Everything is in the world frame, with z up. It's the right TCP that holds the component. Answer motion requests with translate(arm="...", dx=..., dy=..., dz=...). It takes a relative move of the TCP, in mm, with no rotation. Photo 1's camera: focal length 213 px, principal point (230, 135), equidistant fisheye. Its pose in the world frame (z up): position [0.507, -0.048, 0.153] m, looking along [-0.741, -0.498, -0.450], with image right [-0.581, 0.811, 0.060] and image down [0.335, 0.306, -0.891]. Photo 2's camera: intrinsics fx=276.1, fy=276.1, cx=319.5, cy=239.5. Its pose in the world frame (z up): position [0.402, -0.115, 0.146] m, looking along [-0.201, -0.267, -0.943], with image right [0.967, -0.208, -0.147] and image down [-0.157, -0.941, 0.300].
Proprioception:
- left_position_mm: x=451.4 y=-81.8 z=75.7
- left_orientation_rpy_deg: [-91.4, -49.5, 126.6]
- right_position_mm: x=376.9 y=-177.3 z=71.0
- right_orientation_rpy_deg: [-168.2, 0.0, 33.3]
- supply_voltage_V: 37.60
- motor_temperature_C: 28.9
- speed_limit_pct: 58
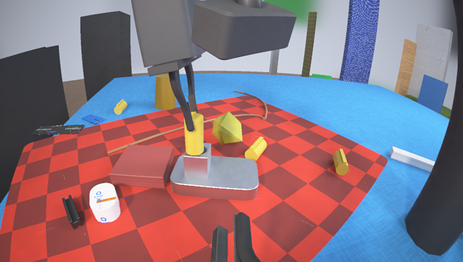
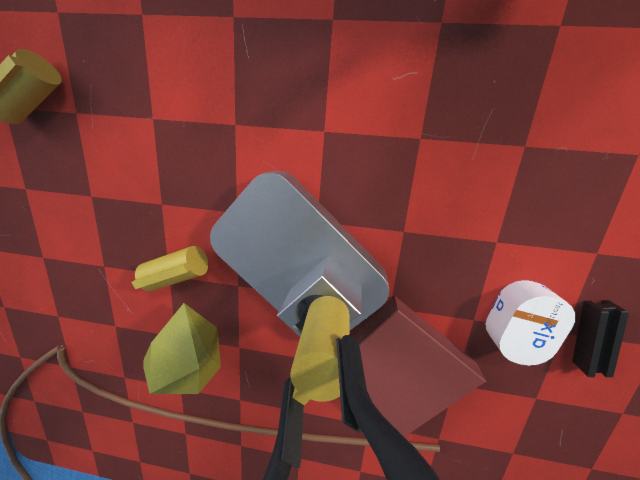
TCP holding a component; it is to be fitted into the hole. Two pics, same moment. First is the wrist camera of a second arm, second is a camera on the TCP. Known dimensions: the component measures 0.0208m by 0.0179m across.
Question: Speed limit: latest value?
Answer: 58%
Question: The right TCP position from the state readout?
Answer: x=376.9 y=-177.3 z=71.0
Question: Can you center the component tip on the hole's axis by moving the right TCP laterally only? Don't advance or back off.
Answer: translate(arm="right", dx=-5.2, dy=-0.5, dz=0.0)
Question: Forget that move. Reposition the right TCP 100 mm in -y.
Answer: translate(arm="right", dx=0.0, dy=-100.0, dz=0.0)
